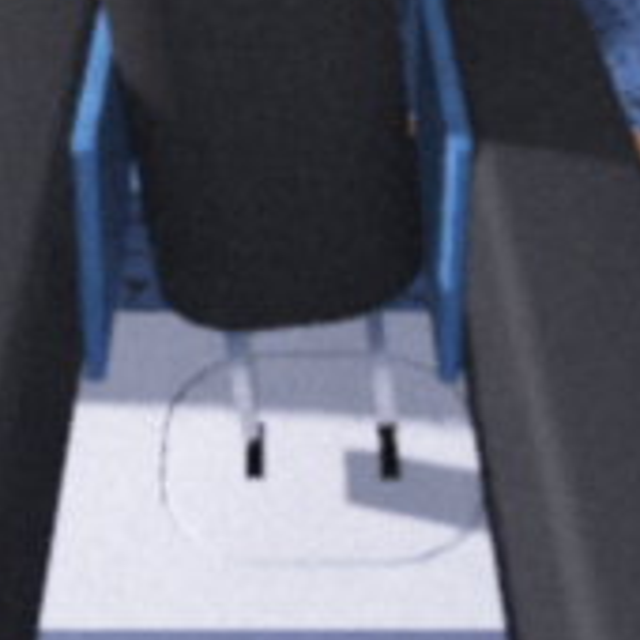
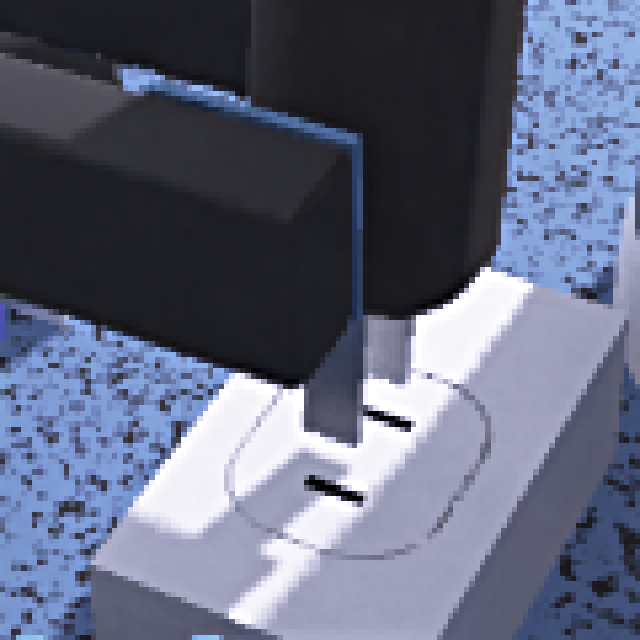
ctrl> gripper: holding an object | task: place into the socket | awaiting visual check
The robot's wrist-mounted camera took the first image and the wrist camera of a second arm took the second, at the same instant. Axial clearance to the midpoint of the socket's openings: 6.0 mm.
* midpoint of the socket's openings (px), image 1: [322, 450]
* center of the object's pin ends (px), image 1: [318, 407]
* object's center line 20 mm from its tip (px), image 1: [291, 232]
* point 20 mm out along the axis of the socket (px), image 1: [324, 279]
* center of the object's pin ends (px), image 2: [356, 407]
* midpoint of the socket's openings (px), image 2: [359, 453]
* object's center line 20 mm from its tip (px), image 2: [369, 248]
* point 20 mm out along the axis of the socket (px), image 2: [362, 311]
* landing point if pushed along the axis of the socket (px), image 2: [355, 448]
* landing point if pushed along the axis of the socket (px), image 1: [317, 456]

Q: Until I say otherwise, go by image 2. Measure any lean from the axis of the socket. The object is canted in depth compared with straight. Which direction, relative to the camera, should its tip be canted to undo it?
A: Away from the camera

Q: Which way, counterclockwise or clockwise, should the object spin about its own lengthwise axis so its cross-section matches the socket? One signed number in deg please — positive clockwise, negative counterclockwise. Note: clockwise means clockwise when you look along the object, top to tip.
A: 0

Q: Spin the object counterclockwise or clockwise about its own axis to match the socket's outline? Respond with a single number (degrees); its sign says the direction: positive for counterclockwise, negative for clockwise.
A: 0

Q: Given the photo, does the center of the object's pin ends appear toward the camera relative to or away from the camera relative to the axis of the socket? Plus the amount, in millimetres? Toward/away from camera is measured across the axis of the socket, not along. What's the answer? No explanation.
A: 1 mm away
